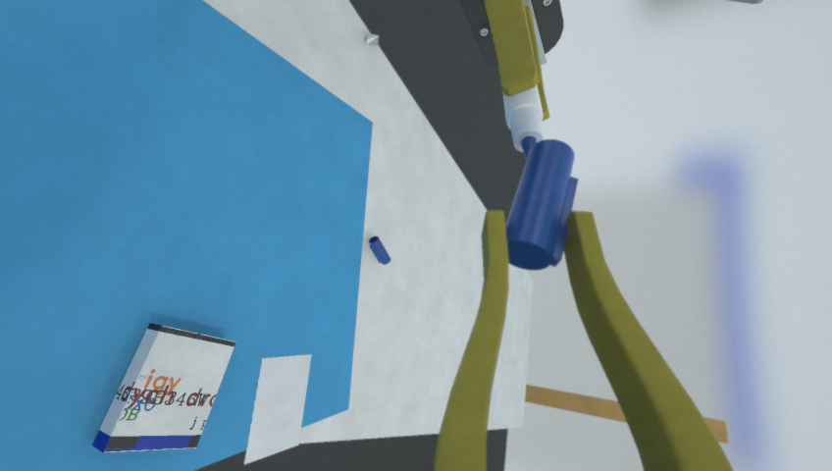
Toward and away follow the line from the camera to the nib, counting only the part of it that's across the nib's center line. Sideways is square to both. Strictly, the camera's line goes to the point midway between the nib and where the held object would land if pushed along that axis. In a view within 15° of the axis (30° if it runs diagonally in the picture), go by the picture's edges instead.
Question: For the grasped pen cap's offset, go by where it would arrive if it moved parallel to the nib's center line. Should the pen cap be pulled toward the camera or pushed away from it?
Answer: pushed
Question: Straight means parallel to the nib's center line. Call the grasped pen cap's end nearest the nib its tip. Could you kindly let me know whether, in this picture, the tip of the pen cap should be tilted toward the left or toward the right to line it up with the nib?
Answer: The tip should be tilted toward the left.
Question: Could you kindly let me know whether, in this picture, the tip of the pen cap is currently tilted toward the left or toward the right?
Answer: The tip is tilted toward the right.
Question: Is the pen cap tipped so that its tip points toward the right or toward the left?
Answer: Its tip points toward the right.
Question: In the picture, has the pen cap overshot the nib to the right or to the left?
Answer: It has overshot to the right.
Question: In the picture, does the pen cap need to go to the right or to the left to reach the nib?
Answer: It needs to go to the left.
